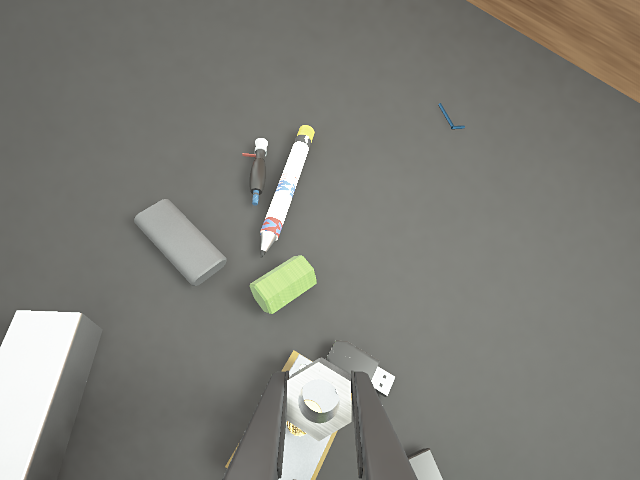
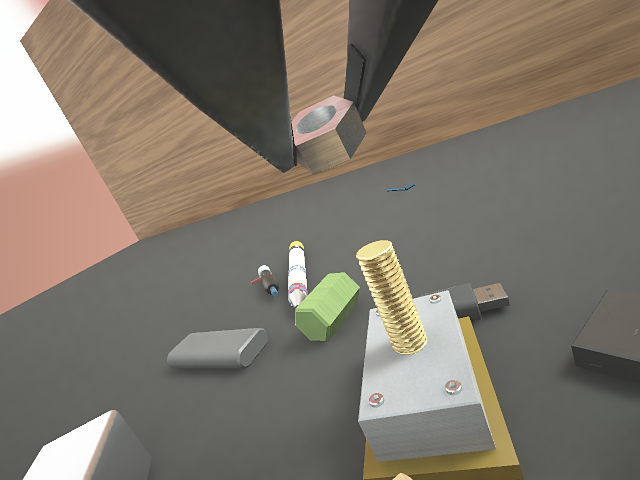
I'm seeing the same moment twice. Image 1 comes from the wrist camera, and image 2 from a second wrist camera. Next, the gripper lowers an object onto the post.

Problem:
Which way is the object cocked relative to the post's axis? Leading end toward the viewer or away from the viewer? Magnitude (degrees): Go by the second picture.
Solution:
24 degrees away
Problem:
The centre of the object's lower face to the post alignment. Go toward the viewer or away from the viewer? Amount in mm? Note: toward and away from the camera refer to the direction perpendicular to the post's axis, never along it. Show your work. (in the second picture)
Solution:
Leading end at (331, 149), post at (373, 248)
Gap along the axis ≈ 32.1 mm
Pushed straight on, it lands at (369, 245)
Its miss has a component of 4.6 px away from the viewer
Scale that way ≈ 1.14 px/mm
Offset = 4.6 / 1.14 = 4.0 mm
So: 4.0 mm toward
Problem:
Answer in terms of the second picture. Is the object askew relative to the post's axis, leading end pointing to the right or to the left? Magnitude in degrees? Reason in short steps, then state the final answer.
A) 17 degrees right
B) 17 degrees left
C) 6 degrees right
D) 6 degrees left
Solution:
Leading end at (331, 149)
10 mm back along its center line: (316, 119)
If it were straight, that would be at (318, 115)
The difference has a component of 3.6 px to the left
At about 3.63 px/mm, that's 3.6 / 3.63 = 1.0 mm
Its back end leans asin(1.0 / 10) = 6° that way, so its leading end points to the right
So: C
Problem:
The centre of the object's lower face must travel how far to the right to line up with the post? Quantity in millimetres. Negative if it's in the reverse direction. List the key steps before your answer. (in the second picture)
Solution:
Leading end at (331, 149), post at (373, 248)
Gap along the axis ≈ 32.1 mm
Pushed straight on, it lands at (369, 245)
Its miss has a component of 2.7 px to the left
Scale that way ≈ 3.24 px/mm
Offset = 2.7 / 3.24 = 0.8 mm
So: 0.8
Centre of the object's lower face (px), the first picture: (321, 392)
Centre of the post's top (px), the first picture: (308, 415)
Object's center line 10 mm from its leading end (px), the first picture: (318, 400)
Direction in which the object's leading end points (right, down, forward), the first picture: [0.08, 0.17, 0.98]
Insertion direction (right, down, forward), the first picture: [-0.15, 0.51, 0.85]
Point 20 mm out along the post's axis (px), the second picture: (350, 188)
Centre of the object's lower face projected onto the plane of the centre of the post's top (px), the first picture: (309, 404)
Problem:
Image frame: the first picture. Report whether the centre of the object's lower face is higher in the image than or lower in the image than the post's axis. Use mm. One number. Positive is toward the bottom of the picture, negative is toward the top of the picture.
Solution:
-4.1
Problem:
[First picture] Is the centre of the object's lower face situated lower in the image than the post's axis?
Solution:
No
